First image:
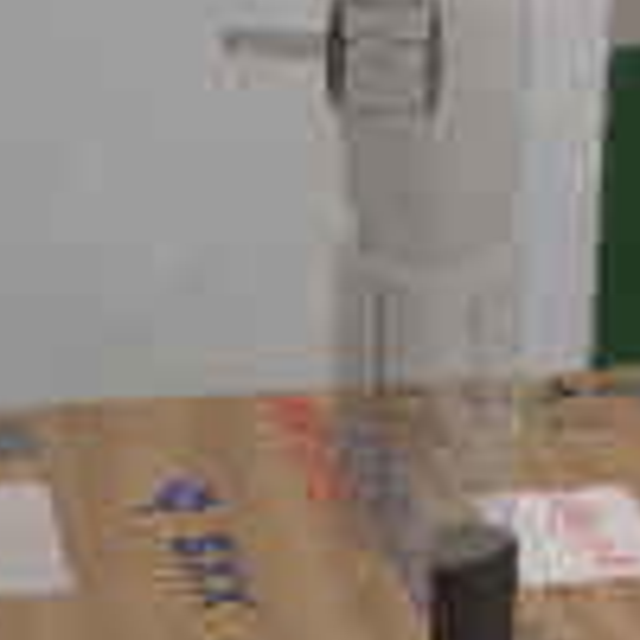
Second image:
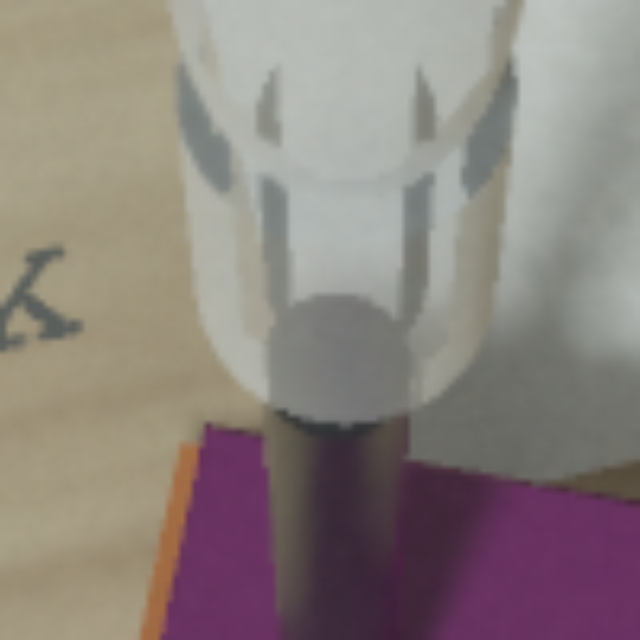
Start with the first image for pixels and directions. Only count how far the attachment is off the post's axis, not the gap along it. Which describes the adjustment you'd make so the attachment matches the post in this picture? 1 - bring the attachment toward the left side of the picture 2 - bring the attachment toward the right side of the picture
2
